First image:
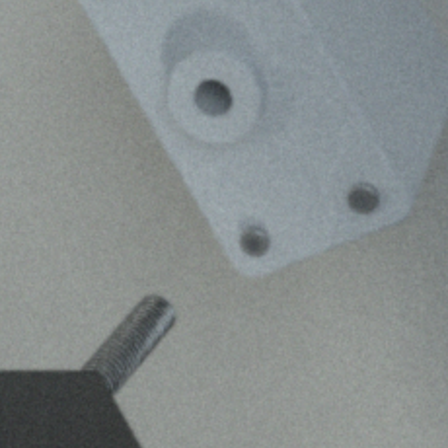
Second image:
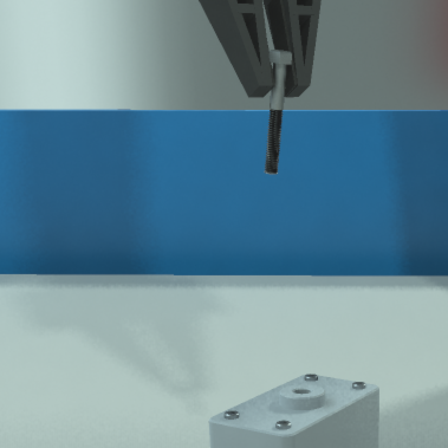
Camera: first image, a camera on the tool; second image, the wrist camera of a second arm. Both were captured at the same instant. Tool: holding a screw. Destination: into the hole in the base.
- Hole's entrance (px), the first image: (211, 99)
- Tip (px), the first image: (158, 310)
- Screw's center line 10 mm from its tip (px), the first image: (111, 365)
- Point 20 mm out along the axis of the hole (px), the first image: (167, 155)
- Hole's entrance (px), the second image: (302, 390)
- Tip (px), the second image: (271, 173)
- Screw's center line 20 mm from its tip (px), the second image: (277, 100)
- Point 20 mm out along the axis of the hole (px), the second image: (301, 324)
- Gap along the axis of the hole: 62 mm
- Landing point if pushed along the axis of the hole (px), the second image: (276, 381)
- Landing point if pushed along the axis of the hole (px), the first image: (300, 90)
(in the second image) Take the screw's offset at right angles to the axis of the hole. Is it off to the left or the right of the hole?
left
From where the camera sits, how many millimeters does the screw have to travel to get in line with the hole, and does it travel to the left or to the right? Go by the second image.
8 mm, to the right
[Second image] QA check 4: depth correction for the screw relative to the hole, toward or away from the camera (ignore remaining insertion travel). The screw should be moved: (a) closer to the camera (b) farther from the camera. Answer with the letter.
a
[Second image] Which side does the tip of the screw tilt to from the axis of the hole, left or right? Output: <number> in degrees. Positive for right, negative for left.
-6.3
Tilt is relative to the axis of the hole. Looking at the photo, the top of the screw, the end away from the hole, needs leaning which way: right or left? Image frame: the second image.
left
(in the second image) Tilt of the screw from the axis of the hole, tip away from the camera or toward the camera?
Away
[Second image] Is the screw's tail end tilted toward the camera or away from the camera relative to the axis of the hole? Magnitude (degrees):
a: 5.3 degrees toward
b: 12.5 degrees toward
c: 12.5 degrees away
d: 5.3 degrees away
a
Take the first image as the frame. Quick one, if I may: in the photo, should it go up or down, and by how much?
Down, 3 mm
